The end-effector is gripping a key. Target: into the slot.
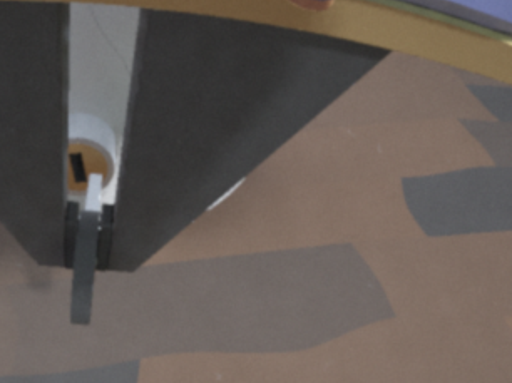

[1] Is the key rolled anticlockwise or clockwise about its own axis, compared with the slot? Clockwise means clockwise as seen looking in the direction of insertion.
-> Clockwise
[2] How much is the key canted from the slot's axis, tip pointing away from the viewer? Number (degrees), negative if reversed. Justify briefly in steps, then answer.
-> If it were straight, the key would be seen about 38° from end-on
It's seen about 31° from end-on
Its back end leans 38 - 31 = 7° toward the viewer, so its tip points away from the viewer
Answer: +7
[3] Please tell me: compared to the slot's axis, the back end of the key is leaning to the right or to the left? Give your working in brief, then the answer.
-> Tip at [95, 184]
30 mm back along its center line: [86, 261]
If it were straight, that would be at [89, 275]
The difference has a component of 4.7 px to the left
At about 5.01 px/mm, that's 4.7 / 5.01 = 0.9 mm
Its back end leans asin(0.9 / 30) = 2° that way, so its tip points to the right
Answer: Left
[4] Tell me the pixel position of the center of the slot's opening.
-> [78, 167]
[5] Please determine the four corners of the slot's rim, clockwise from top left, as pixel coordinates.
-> [68, 153], [81, 152], [87, 181], [75, 183]
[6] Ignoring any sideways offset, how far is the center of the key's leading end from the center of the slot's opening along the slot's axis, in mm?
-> 7.0 mm
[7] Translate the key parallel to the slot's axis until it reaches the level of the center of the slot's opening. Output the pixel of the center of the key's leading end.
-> [96, 167]
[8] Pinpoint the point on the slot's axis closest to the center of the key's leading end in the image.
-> [76, 184]
